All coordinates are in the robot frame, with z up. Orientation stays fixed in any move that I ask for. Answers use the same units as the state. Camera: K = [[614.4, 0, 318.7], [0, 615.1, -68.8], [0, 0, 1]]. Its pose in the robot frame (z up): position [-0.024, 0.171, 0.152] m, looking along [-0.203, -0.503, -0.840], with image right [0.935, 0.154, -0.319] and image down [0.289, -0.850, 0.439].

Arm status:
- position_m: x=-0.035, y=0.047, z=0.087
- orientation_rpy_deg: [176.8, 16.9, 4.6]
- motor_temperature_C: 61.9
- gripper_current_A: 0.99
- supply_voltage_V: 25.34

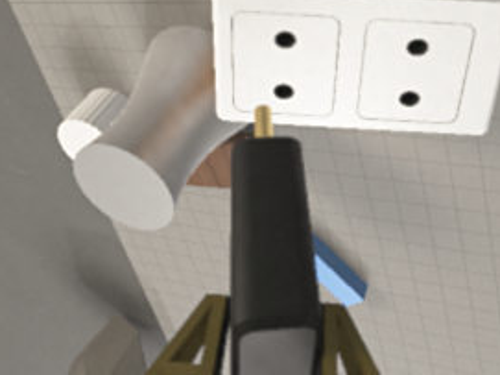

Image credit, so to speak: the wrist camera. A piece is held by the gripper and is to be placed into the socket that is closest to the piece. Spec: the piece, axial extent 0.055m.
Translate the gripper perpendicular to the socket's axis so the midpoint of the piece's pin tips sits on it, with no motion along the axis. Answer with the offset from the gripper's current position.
x=0.003, y=0.004, z=-0.001
